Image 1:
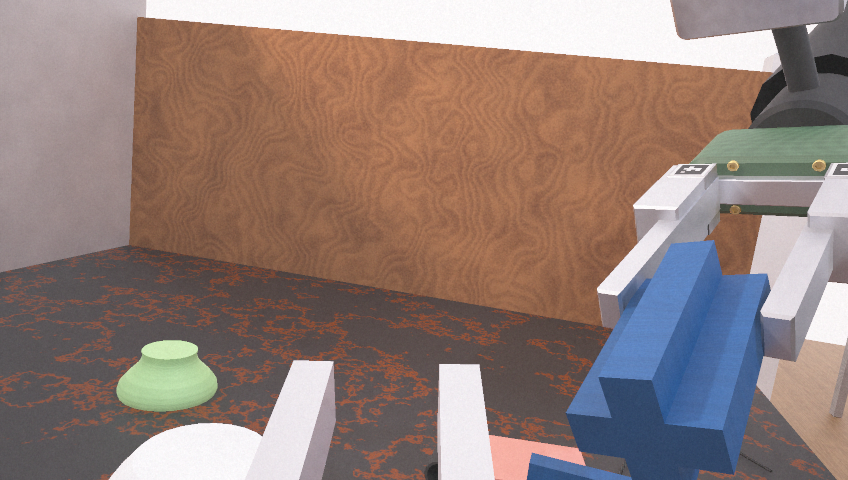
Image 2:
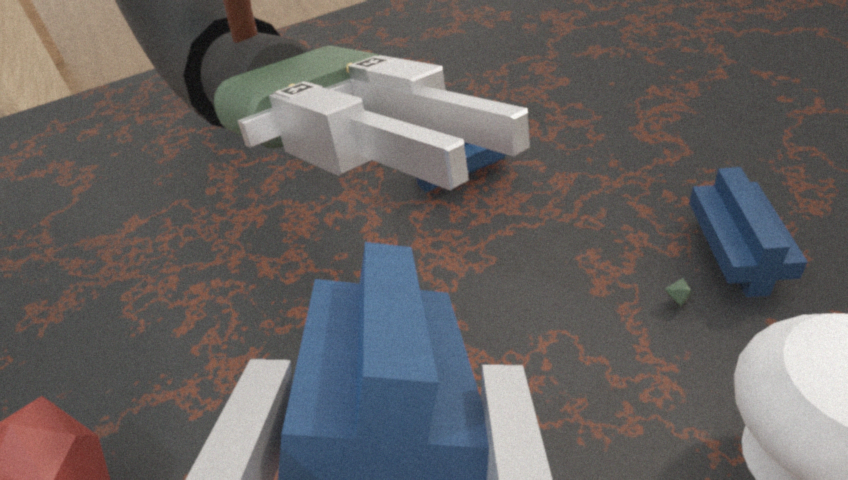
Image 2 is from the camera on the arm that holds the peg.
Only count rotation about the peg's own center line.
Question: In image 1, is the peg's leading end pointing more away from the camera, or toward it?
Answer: toward
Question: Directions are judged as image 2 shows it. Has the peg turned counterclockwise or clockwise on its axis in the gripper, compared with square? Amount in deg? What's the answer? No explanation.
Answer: clockwise, 7 deg
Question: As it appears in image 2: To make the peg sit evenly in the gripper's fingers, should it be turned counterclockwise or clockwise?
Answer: counterclockwise
